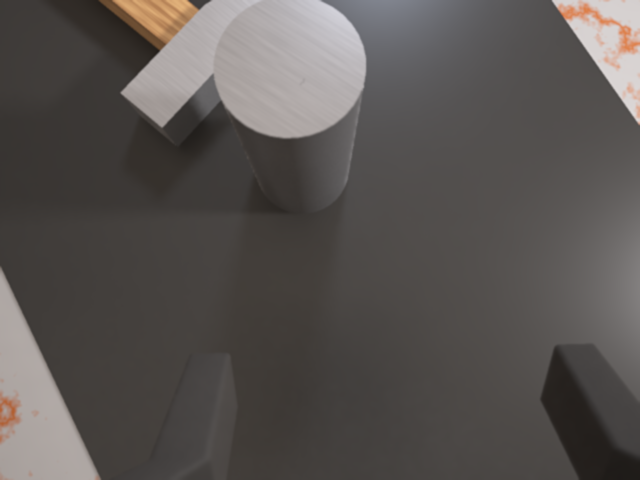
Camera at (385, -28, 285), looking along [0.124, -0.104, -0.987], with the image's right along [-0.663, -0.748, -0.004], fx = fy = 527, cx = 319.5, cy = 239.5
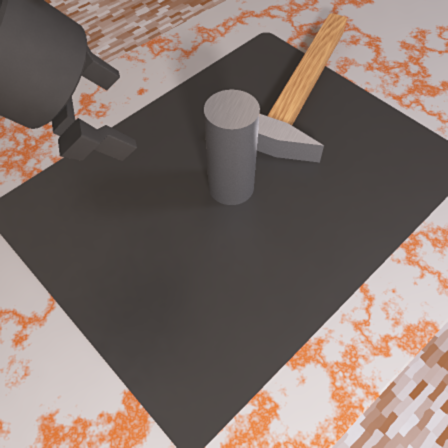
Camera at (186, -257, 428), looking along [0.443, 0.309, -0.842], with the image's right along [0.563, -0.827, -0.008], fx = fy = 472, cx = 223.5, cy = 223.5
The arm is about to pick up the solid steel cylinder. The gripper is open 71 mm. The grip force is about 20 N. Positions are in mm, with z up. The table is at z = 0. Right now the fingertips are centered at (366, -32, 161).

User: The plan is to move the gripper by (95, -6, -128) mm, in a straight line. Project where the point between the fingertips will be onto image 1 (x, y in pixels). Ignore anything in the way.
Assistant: (235, 195)

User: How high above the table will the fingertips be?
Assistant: 33 mm

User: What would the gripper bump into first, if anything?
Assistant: The solid steel cylinder

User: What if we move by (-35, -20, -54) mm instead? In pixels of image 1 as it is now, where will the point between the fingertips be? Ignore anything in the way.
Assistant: (488, 403)

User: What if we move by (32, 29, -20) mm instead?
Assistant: (218, 353)

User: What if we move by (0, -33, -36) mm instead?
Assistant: (455, 291)
